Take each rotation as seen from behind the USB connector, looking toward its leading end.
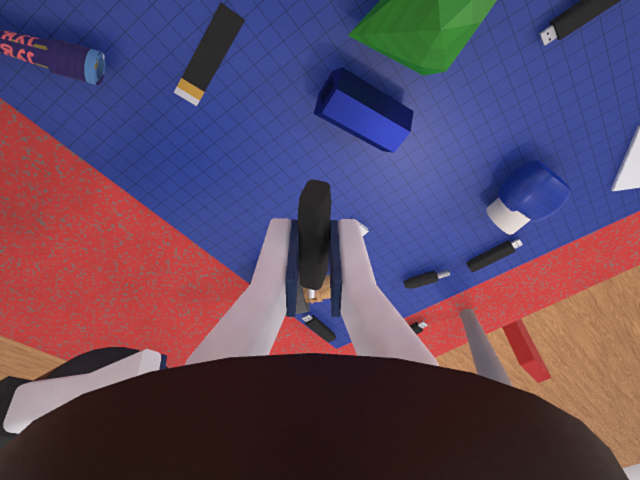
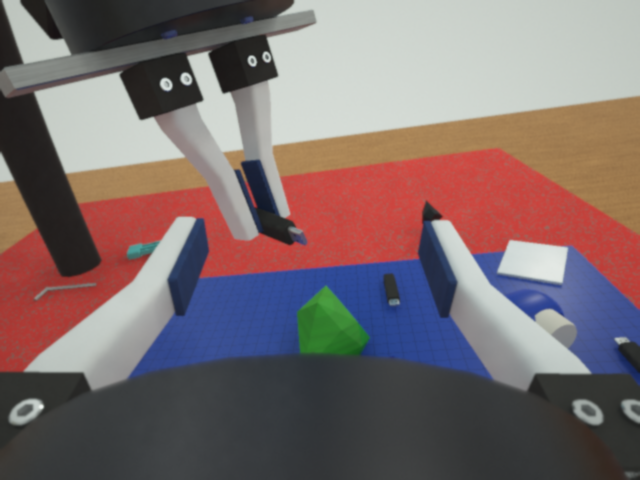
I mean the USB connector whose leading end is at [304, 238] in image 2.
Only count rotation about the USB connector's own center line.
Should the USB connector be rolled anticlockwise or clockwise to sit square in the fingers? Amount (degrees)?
anticlockwise, 17.1 degrees
